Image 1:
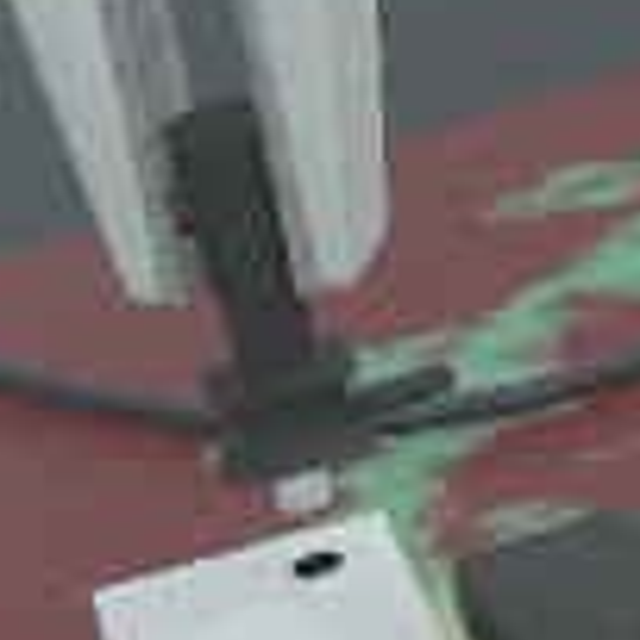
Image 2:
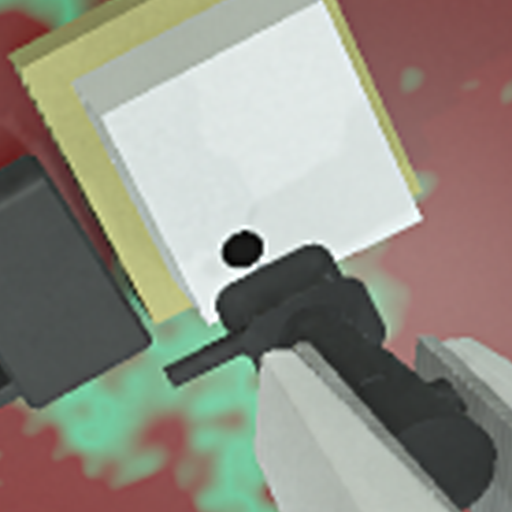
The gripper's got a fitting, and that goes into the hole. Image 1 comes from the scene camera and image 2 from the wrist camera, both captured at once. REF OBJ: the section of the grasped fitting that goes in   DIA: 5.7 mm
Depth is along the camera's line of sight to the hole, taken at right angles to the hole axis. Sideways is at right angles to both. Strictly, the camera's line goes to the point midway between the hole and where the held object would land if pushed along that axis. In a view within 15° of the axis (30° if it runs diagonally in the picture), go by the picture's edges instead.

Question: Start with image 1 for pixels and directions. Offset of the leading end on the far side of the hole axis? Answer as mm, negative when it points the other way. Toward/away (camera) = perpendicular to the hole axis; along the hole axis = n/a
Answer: 1.2
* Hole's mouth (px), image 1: (317, 564)
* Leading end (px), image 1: (306, 501)
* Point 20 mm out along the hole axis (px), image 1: (282, 403)
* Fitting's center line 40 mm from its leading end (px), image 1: (236, 173)
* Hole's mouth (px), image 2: (242, 250)
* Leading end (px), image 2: (263, 280)
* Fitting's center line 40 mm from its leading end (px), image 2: (407, 438)
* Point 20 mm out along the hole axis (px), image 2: (303, 316)
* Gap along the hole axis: 7.2 mm
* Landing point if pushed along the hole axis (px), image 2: (243, 257)
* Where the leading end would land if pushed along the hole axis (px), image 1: (318, 559)

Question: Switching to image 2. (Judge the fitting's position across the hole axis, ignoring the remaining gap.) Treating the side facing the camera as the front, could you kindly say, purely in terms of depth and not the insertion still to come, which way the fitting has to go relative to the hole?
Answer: Toward the front

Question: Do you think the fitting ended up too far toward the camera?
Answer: No
